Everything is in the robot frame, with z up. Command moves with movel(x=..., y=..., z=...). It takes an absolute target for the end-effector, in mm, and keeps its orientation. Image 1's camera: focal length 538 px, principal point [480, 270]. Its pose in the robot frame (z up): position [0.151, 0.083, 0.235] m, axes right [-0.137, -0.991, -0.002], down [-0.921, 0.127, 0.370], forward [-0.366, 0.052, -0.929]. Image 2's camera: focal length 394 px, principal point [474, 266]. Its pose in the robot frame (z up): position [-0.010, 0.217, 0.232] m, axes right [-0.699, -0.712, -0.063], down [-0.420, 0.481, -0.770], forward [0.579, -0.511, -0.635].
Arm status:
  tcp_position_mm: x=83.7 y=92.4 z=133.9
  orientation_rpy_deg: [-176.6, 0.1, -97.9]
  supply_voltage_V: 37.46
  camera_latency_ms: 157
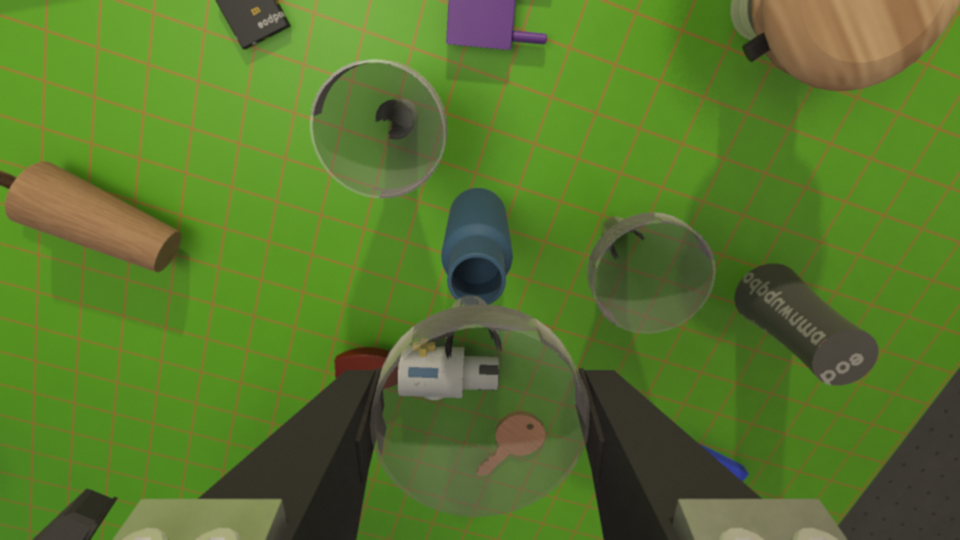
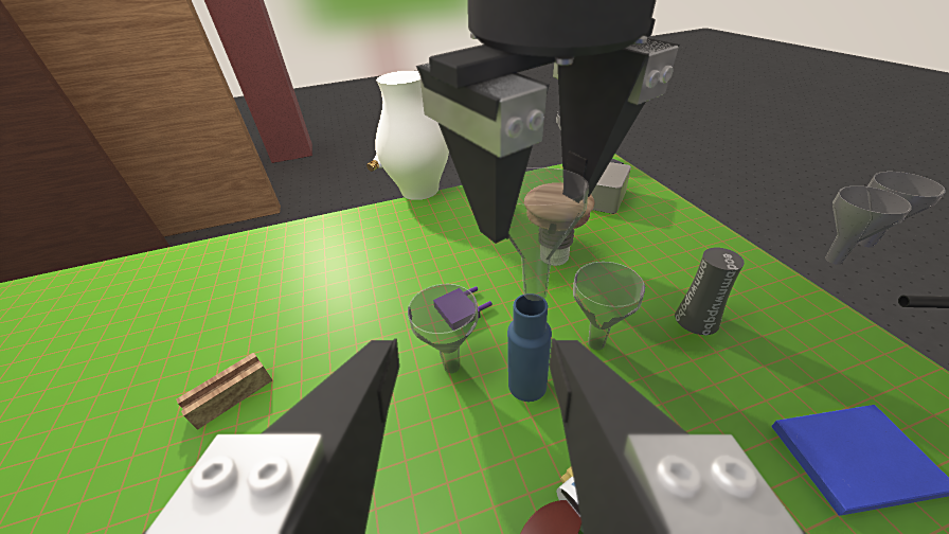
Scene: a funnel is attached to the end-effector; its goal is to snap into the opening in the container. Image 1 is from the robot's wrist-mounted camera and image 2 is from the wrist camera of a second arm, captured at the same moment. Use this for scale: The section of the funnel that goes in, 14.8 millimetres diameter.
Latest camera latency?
157 ms
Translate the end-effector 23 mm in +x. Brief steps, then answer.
Now at x=83.7 y=92.4 z=133.9
Move by x=23.0 y=0.0 z=0.0
x: 83.7 + 23.0 = 106.7
y: 92.4 + 0.0 = 92.4
z: 133.9 + 0.0 = 133.9
Answer: movel(x=106.7, y=92.4, z=133.9)
